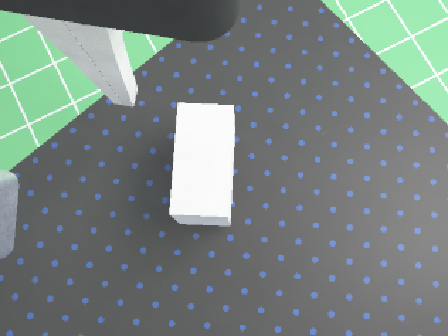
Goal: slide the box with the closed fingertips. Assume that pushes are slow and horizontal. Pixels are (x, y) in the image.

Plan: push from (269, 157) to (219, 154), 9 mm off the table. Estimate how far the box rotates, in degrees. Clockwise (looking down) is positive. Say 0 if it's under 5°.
-24
